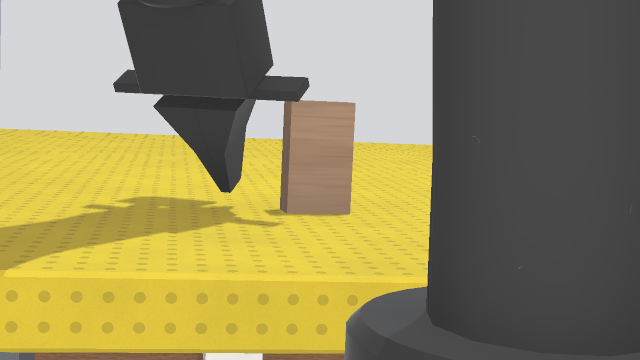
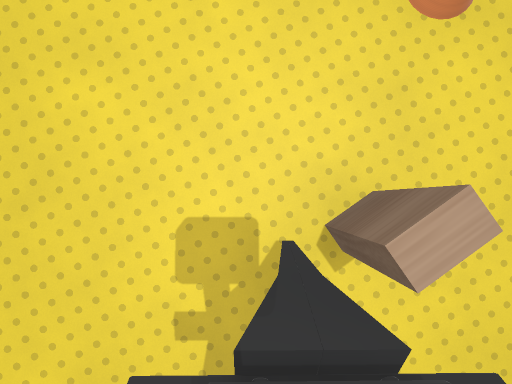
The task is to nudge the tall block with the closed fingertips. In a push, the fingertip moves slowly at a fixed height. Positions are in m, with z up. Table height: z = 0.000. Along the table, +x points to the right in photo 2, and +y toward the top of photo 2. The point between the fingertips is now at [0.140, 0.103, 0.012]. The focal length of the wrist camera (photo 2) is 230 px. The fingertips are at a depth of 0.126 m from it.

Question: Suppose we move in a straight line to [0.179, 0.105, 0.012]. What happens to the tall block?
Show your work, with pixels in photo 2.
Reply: The push goes from [286, 249] to [357, 244].
In photo 2, it goes mostly right.
The center of mass is at [388, 227]. Projected to the push's height, it's at [367, 223].
The push's line passes below the center of mass.
Pushing right, below the center of mass, turns it counterclockwise.
Answer: It slides, and turns counterclockwise by about 20° (seen from above).
